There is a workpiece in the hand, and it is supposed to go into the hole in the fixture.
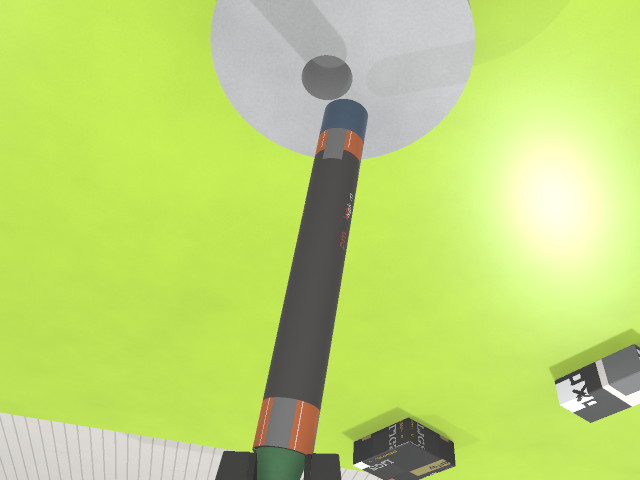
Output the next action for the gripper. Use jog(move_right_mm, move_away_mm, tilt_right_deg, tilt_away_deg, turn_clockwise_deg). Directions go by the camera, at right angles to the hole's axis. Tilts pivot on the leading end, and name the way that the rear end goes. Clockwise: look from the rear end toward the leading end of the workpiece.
jog(-7.3, -4.1, 5, -12, 0)
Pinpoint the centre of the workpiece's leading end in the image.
(346, 112)
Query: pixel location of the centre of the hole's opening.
(326, 78)
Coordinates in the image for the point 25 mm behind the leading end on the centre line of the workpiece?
(335, 172)
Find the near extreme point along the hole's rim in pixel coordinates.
(328, 55)
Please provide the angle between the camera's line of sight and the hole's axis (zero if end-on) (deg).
32
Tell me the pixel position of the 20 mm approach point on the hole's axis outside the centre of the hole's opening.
(323, 112)
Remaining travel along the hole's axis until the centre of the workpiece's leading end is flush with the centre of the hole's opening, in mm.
13.0 mm
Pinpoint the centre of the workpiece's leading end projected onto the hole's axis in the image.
(324, 100)
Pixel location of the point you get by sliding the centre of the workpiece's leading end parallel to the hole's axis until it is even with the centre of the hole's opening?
(347, 90)
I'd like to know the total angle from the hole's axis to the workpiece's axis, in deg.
13
